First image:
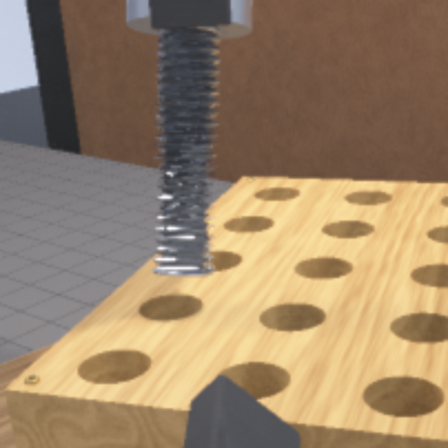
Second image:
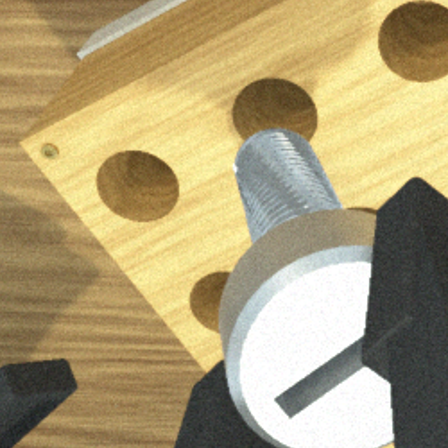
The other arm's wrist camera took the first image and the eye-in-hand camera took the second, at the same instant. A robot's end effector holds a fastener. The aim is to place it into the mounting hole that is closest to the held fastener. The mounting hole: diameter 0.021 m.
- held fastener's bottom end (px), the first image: (183, 274)
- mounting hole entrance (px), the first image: (170, 307)
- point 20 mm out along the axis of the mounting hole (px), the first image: (164, 249)
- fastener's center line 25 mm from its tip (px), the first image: (185, 195)
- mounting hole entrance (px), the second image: (275, 116)
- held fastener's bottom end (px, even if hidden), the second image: (275, 165)
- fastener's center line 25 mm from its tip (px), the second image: (289, 204)
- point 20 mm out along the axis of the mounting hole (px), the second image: (263, 155)
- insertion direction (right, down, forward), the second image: [0.00, -0.45, 0.90]
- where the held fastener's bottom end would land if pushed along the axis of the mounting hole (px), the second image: (282, 140)
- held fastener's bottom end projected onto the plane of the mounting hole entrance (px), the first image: (186, 311)
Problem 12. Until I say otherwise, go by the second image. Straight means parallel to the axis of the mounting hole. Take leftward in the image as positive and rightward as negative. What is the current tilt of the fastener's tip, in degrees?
11.9°
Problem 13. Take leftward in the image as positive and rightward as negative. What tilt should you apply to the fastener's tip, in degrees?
-11.9°
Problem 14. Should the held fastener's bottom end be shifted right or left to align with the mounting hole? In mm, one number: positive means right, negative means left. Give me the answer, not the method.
-3.4
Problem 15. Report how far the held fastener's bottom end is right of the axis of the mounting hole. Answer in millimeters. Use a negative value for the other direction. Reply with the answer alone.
3.4
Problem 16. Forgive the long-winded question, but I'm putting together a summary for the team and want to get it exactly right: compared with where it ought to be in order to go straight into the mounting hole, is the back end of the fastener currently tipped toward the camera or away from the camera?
Toward
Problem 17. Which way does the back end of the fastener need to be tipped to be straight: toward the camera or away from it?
The back end needs to be tipped away from the camera.
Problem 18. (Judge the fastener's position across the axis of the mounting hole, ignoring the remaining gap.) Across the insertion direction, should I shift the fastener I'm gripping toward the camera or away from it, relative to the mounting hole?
I should shift it toward the camera.
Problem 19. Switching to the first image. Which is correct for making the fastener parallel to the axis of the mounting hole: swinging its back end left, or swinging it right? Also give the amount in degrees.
7.2 degrees left
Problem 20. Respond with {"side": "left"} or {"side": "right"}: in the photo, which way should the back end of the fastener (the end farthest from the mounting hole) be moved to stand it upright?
{"side": "left"}
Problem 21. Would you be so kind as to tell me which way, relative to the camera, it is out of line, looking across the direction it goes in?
Toward the camera
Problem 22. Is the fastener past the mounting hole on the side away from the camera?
No
